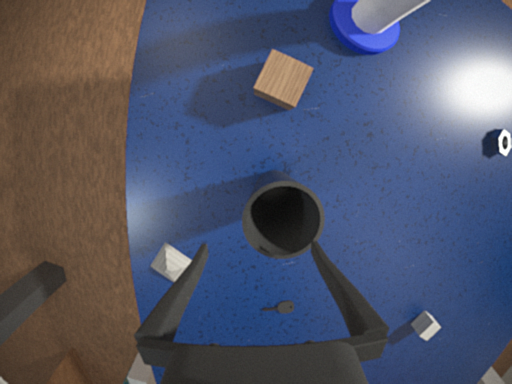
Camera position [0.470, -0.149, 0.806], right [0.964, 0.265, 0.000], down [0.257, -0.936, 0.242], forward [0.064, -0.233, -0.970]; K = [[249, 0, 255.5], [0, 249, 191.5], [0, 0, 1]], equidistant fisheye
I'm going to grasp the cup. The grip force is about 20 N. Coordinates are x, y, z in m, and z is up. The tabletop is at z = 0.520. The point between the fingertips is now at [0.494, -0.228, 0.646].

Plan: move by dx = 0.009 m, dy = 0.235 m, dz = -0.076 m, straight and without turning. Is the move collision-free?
Yes.

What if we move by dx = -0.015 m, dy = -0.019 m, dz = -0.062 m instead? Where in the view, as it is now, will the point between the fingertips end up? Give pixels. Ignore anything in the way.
[238, 232]

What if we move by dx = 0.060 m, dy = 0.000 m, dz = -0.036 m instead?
[322, 245]

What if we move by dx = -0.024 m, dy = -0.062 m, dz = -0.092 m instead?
[223, 254]

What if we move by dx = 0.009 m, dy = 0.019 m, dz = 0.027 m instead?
[283, 246]

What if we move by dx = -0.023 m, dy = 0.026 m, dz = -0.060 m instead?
[242, 188]

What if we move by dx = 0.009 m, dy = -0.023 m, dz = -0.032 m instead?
[261, 256]

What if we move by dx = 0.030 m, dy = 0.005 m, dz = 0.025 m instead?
[307, 271]

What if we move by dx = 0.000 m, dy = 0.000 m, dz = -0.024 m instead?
[259, 236]
